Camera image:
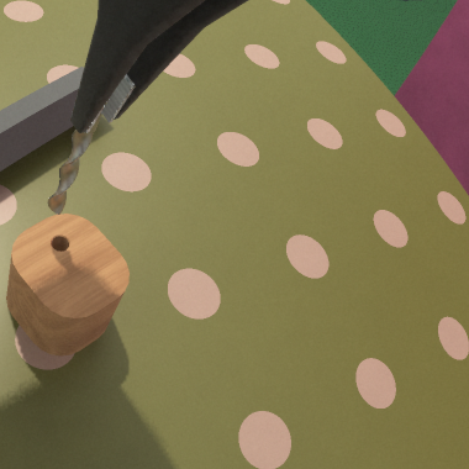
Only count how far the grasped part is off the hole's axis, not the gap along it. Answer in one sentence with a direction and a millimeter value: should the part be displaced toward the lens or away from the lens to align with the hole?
It should be displaced 4.3 mm toward the lens.
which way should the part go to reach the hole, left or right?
right
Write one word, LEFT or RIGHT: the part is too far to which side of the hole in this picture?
LEFT
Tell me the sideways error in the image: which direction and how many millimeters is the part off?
Left, 4.1 mm
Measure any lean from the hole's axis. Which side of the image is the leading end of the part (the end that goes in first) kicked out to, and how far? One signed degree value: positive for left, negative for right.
7°
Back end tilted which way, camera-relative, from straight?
Away from the camera.
